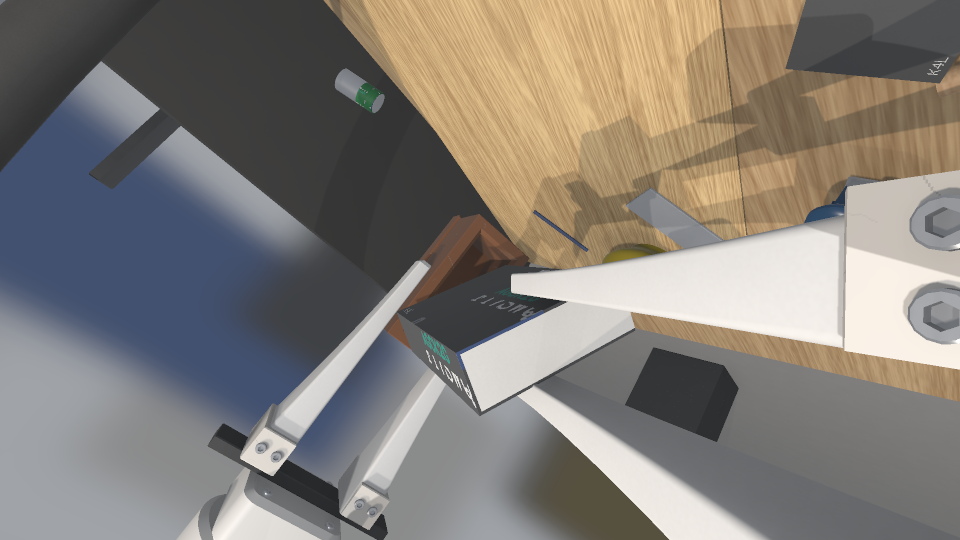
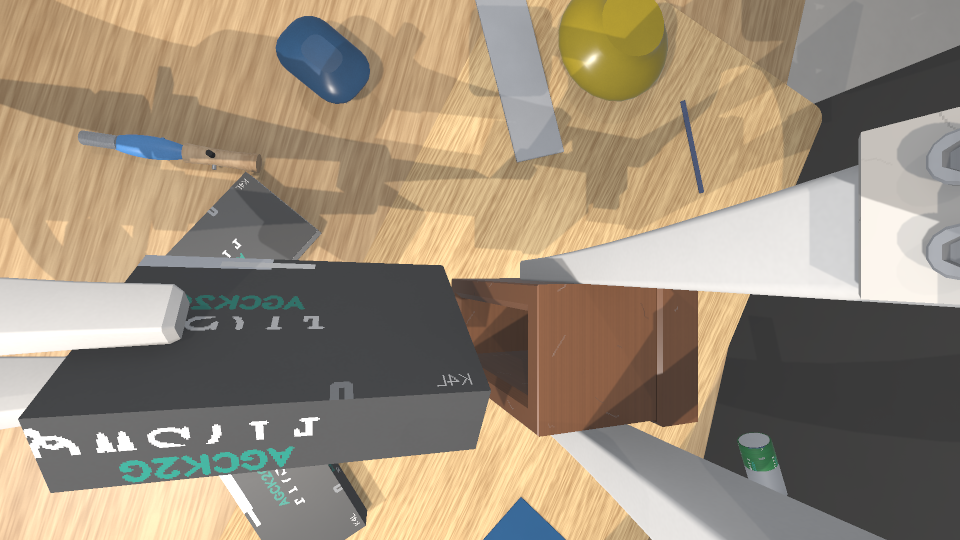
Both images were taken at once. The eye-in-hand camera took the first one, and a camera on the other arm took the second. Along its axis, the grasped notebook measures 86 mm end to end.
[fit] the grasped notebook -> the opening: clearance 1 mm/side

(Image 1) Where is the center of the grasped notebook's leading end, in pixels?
(460, 306)
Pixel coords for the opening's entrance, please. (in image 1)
(462, 293)
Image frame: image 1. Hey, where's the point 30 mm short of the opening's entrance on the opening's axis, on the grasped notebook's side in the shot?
(482, 299)
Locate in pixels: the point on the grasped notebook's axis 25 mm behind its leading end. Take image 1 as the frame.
(479, 313)
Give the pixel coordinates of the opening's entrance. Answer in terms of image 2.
(483, 337)
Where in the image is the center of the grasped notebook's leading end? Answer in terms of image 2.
(456, 343)
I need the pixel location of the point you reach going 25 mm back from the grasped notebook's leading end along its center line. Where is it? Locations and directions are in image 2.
(371, 345)
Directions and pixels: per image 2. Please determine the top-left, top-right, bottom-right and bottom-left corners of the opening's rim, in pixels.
(456, 297), (524, 311), (524, 398), (456, 355)
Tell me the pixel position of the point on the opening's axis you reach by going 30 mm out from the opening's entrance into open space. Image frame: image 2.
(389, 343)
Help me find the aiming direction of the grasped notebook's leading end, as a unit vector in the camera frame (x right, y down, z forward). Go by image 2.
[0.95, 0.03, 0.32]
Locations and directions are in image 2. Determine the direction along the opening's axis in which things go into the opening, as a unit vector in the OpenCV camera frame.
[0.94, 0.00, 0.34]
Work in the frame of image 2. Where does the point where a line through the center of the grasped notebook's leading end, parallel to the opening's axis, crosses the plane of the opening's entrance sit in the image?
(491, 341)
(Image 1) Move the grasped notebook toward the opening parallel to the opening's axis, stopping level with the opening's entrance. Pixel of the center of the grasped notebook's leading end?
(454, 304)
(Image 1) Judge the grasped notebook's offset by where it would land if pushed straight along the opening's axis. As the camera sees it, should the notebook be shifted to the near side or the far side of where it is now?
the far side
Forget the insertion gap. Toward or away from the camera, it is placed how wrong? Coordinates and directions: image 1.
Too much toward the camera
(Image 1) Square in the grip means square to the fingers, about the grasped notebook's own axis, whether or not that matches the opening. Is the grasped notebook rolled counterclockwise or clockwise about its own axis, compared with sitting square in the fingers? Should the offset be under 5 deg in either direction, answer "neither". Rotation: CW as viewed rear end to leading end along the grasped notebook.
Counterclockwise
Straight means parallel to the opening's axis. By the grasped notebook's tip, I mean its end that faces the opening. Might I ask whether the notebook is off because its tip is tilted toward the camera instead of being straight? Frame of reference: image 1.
Yes
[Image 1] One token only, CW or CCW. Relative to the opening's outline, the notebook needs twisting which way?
CCW
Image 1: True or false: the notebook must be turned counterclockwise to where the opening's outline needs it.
True
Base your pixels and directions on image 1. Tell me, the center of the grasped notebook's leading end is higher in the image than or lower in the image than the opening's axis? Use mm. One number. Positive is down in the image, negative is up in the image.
6
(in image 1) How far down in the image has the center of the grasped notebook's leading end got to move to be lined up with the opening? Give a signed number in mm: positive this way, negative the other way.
-6
